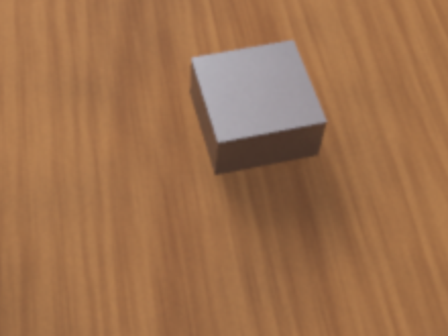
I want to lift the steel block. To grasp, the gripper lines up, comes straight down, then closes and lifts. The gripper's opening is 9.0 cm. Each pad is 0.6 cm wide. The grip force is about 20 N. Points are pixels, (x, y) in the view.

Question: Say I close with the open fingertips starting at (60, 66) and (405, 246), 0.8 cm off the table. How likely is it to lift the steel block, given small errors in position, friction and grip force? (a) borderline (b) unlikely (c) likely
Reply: b
